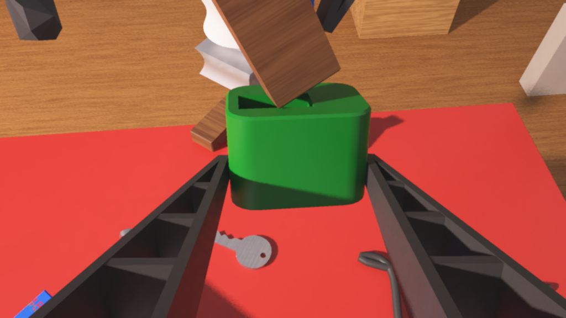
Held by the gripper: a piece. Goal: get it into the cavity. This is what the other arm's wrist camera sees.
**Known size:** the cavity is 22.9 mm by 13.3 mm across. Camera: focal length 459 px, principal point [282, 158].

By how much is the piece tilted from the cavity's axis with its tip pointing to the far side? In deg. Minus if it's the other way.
14
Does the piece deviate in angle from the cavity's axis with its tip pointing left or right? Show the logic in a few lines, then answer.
Tip at [303, 83]
20 mm back along its center line: [274, 28]
If it were straight, that would be at [304, 16]
The difference has a component of 29.7 px left
At about 3.47 px/mm, that's 29.7 / 3.47 = 8.6 mm
Its back end leans asin(8.6 / 20) = 25° that way, so its tip points right
Answer: Right
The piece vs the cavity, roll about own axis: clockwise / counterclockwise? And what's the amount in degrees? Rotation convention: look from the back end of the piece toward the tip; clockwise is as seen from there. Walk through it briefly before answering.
Across its tip, its midline runs from [275, 101] to [331, 65]
Matched to the cavity, that would run from [273, 98] to [333, 68]
So it's rolled about 12° counterclockwise
Answer: Counterclockwise, 12°
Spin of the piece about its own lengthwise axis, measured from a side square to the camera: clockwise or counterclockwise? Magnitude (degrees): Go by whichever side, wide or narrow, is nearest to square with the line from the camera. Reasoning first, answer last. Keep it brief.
Across its tip, its midline runs from [275, 101] to [331, 65]
Square to the camera, that would run from [274, 99] to [332, 67]
So it's rolled about 9° counterclockwise
Answer: Counterclockwise, 9°
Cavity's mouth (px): [274, 100]
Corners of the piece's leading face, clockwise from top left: [270, 95], [324, 60], [338, 71], [281, 108]
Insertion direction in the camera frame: [0.00, 0.90, 0.43]
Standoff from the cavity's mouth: 5.4 mm
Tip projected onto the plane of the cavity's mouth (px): [303, 100]
